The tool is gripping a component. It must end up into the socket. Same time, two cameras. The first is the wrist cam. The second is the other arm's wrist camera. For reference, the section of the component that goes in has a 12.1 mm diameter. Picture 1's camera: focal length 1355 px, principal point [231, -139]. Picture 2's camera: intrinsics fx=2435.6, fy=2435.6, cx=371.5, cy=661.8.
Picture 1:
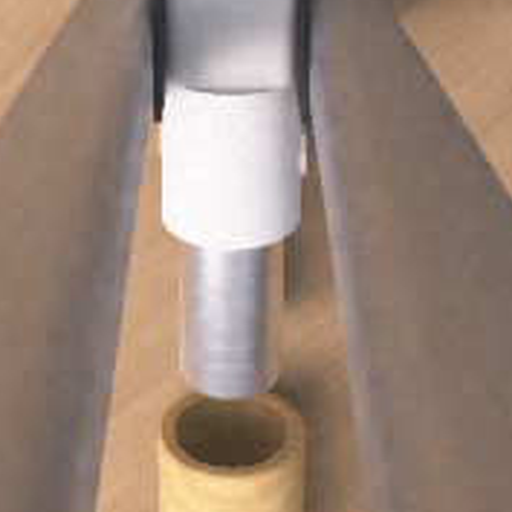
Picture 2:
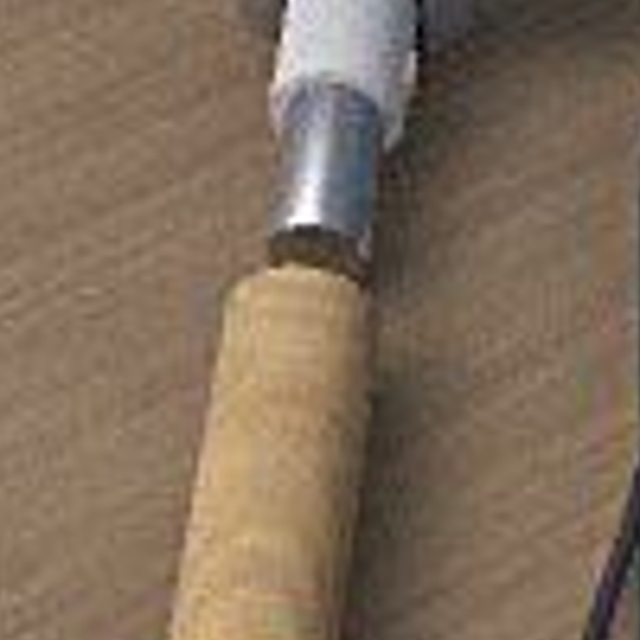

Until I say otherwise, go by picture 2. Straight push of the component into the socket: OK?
Yes. It's lined up and straight, so push it straight in.
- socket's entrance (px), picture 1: [231, 428]
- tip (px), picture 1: [231, 369]
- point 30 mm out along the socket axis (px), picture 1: [231, 202]
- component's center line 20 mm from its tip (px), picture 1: [231, 217]
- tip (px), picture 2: [314, 256]
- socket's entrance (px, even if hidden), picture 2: [305, 312]
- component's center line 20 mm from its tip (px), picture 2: [335, 121]
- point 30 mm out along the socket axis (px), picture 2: [337, 109]
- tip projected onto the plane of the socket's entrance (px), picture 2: [305, 312]
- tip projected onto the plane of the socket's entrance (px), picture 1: [231, 428]
